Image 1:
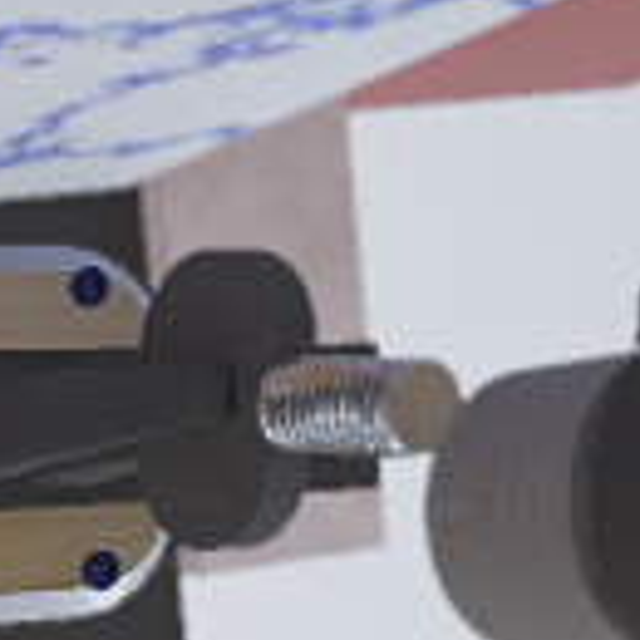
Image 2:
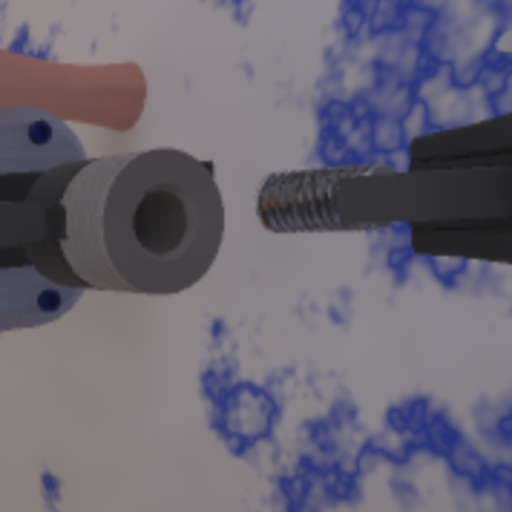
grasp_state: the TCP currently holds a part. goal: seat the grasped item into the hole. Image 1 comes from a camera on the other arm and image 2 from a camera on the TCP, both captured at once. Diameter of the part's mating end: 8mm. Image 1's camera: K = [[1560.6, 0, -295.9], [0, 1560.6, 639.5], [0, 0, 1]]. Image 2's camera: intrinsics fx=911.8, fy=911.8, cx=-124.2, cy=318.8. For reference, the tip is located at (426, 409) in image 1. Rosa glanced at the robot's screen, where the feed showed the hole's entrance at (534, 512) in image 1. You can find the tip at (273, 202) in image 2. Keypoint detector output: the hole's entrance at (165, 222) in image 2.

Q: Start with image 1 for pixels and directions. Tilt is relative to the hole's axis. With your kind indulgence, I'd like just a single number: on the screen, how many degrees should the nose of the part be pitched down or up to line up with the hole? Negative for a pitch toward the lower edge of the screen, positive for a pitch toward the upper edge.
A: +8°
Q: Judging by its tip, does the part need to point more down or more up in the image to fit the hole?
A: up
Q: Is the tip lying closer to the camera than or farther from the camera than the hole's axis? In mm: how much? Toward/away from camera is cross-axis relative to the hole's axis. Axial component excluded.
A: farther, 2.1 mm
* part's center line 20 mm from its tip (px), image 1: (251, 402)
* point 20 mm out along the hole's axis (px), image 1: (329, 525)
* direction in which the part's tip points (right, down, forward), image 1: [0.35, 0.17, -0.92]
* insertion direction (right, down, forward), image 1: [0.35, 0.02, -0.94]
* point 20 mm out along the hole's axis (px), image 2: (273, 218)
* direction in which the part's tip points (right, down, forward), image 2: [-0.47, -0.07, 0.88]
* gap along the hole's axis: 11.1 mm
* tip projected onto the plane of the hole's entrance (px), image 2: (215, 205)
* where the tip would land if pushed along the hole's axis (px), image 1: (548, 390)
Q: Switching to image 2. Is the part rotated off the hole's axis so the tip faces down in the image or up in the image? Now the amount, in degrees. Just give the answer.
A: 0 deg
